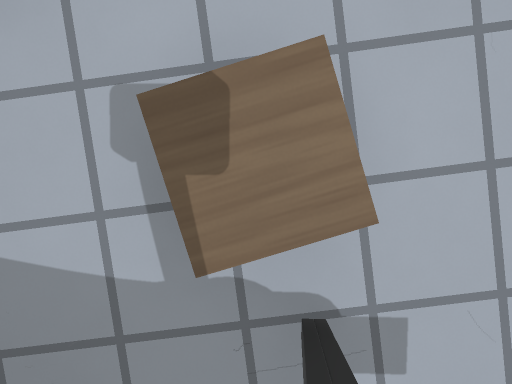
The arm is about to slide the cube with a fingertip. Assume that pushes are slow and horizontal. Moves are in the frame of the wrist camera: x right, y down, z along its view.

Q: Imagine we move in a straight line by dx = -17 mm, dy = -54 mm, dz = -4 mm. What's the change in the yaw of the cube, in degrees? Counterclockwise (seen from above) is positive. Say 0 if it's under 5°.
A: 0
